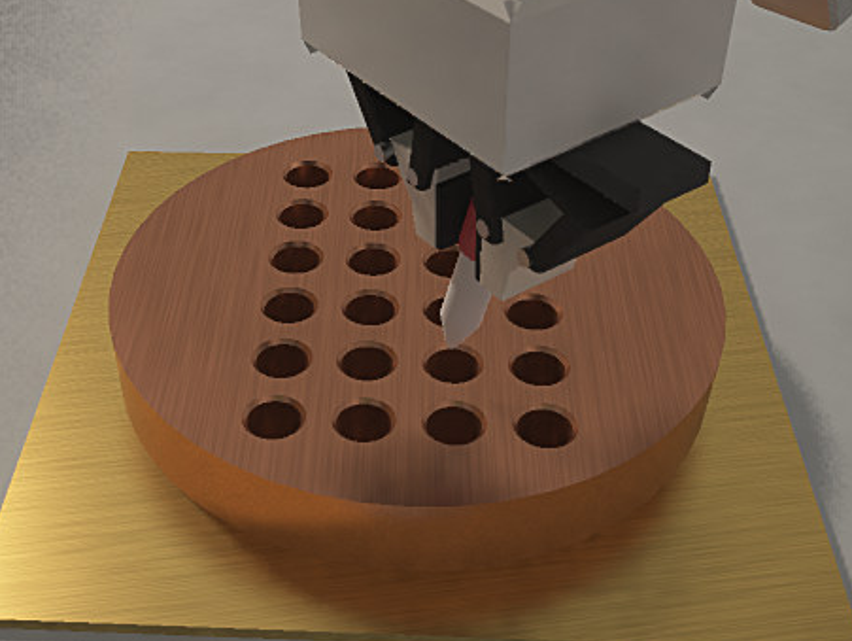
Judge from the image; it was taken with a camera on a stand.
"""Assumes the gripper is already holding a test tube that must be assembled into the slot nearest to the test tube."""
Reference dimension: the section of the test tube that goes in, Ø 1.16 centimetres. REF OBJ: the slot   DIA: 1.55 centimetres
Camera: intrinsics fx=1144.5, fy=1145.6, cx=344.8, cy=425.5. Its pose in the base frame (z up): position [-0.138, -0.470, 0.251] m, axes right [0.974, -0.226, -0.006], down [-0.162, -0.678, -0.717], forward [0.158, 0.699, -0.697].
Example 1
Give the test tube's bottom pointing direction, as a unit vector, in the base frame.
[-0.18, 0.08, -0.98]

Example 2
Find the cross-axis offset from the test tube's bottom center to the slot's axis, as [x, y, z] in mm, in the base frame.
[2.7, 5.1, 0.0]

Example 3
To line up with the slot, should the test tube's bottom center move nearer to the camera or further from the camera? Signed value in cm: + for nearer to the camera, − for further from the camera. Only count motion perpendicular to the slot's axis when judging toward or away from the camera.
-0.6

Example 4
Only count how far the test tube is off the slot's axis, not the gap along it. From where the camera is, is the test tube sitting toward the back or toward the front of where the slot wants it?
front

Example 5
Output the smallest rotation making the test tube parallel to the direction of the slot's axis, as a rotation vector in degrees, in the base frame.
[-5, -10, 0]

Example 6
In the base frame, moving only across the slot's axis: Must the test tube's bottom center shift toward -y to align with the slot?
no

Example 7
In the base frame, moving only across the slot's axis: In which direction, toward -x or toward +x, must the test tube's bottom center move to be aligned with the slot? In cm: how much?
+x, 0.3 cm

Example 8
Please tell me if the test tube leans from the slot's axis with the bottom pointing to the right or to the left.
left

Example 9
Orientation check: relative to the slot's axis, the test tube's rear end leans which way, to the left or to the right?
right
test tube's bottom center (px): (451, 345)
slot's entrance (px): (452, 362)
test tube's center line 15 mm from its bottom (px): (465, 304)
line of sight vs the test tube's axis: 50°
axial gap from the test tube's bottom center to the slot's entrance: 1.1 cm
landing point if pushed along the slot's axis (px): (448, 375)
